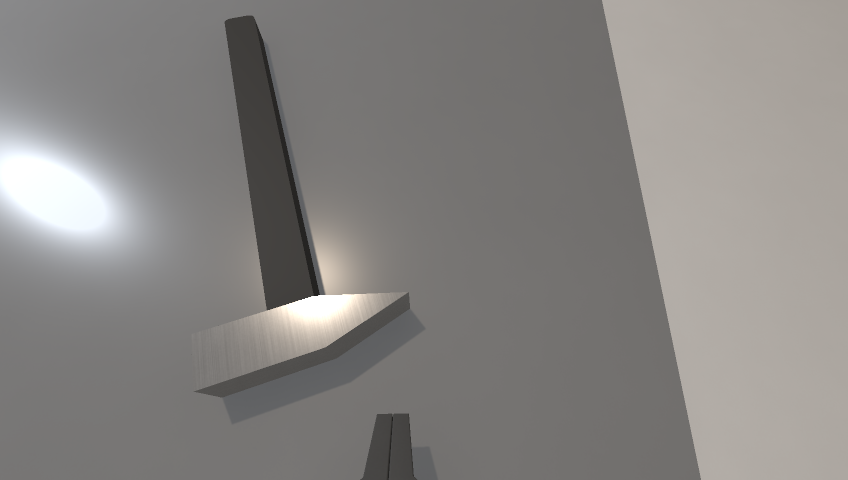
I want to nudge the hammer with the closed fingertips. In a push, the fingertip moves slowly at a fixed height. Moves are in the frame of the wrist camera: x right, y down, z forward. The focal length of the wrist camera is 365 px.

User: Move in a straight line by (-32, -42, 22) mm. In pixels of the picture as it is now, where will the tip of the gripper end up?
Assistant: (326, 311)

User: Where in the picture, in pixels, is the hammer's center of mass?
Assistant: (287, 301)

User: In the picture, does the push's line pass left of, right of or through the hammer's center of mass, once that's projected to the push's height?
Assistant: Right of it

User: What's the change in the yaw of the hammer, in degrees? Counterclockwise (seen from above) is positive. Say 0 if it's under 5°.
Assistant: 9
